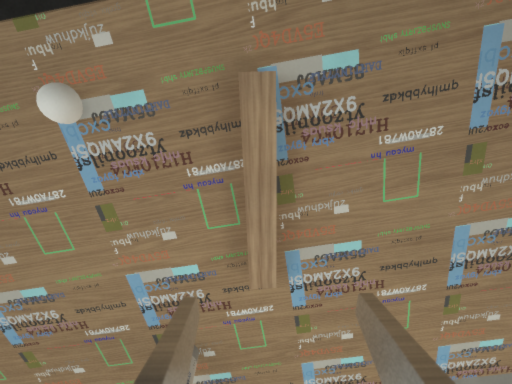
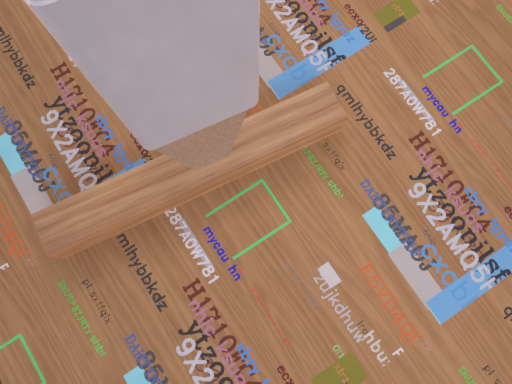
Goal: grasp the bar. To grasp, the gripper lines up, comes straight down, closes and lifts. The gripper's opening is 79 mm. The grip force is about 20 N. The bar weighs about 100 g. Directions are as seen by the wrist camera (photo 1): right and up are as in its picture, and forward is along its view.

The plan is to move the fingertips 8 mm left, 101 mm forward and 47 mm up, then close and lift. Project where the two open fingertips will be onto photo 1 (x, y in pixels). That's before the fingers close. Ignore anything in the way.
[216, 202] and [301, 200]

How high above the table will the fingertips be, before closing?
34 mm

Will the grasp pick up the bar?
No

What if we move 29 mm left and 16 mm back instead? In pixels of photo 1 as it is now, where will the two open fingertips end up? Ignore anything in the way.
[120, 324] and [304, 320]

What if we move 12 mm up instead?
[198, 282] and [356, 279]

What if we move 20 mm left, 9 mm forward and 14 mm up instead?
[165, 272] and [313, 269]

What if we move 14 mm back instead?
[190, 321] and [370, 317]
